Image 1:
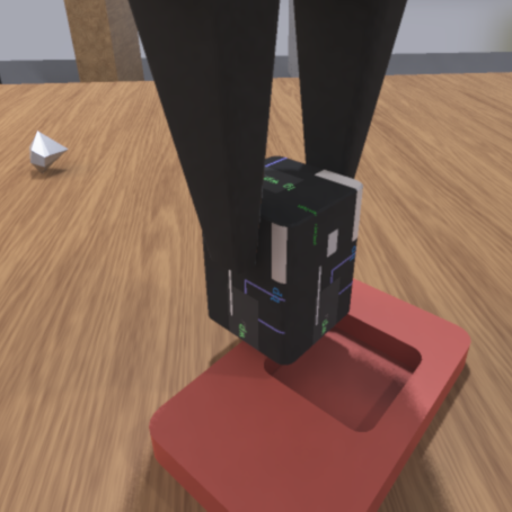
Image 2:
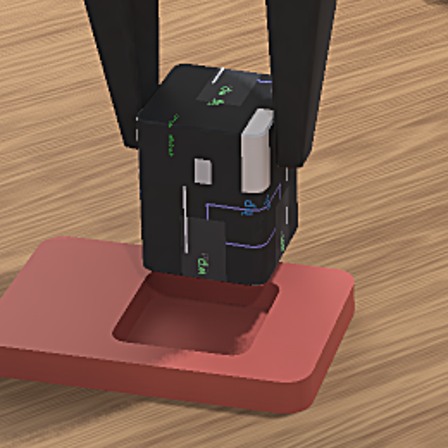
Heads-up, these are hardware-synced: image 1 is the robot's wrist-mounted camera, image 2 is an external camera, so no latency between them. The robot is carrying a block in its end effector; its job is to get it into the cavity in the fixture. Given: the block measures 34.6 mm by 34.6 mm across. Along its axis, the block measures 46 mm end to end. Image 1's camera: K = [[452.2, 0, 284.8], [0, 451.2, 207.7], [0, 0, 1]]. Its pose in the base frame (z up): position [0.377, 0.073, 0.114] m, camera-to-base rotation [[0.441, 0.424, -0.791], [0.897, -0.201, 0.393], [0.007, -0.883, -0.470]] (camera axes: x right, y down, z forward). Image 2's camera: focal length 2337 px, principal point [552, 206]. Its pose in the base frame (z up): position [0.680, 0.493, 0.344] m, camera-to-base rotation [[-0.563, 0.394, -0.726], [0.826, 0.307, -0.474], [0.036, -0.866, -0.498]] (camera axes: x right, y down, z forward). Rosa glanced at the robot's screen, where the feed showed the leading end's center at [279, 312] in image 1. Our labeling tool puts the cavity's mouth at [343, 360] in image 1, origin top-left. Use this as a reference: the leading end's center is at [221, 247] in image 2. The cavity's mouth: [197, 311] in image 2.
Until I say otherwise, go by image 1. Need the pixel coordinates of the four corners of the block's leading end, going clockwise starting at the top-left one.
[206, 315], [275, 270], [351, 309], [286, 368]

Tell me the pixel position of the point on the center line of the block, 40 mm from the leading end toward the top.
[281, 202]

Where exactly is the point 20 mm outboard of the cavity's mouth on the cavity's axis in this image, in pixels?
[348, 308]

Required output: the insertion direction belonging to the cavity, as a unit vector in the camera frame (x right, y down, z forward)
[-0.01, 0.88, 0.47]

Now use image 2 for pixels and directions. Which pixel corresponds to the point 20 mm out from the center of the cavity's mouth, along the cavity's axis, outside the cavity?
[194, 245]

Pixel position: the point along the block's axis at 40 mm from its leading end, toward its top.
[218, 116]

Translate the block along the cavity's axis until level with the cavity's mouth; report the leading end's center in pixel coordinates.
[222, 263]

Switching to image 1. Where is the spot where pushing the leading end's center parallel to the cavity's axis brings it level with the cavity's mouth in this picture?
[279, 324]

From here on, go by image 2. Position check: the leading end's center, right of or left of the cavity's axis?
right

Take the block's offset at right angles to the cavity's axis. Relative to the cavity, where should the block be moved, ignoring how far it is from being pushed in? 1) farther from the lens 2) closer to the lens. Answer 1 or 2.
2

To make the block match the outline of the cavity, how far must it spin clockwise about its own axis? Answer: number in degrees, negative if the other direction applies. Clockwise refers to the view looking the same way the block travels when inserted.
-1

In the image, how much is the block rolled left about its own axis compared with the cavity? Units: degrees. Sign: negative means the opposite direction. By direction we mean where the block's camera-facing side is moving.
+1

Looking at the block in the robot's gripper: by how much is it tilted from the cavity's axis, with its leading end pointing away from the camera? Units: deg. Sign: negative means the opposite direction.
0

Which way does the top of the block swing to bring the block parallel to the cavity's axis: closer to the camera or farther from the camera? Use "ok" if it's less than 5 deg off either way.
ok

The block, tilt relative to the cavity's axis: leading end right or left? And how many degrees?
left, 1 deg

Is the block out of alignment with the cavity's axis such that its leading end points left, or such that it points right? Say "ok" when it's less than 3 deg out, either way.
ok

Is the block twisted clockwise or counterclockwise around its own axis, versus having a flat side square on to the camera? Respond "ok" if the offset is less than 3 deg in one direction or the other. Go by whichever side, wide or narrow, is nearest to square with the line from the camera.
clockwise
